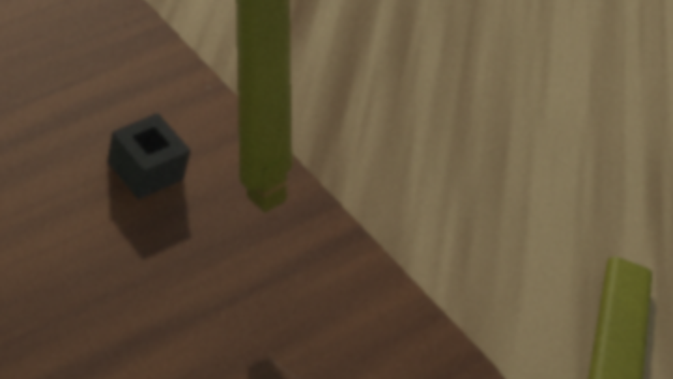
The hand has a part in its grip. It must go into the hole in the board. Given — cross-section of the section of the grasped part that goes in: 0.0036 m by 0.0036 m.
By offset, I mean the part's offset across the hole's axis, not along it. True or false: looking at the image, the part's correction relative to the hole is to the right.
False

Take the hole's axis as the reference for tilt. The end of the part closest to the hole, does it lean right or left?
It leans right.

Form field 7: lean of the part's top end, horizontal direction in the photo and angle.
Left, 12°

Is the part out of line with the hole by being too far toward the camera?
Yes
